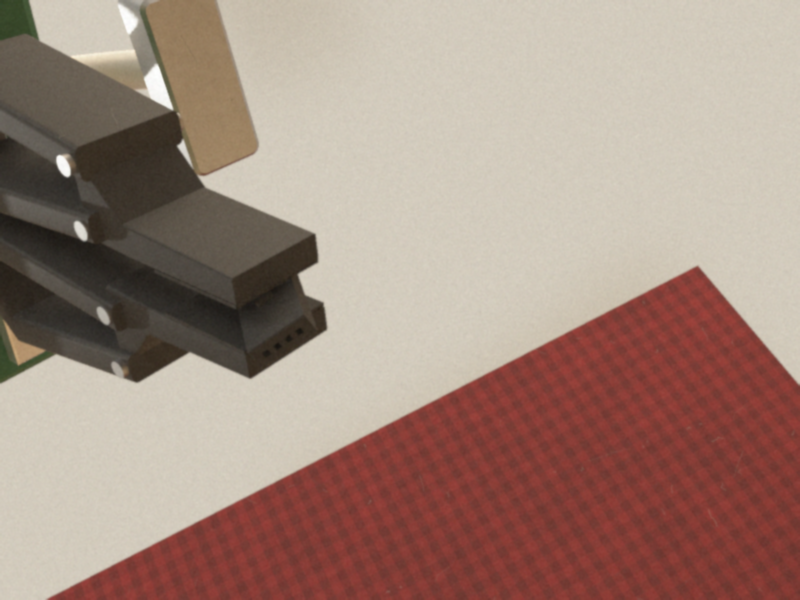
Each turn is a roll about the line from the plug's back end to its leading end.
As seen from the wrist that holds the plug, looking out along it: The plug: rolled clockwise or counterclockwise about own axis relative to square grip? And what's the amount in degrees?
Clockwise, 27°
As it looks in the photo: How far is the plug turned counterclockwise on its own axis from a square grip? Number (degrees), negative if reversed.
27
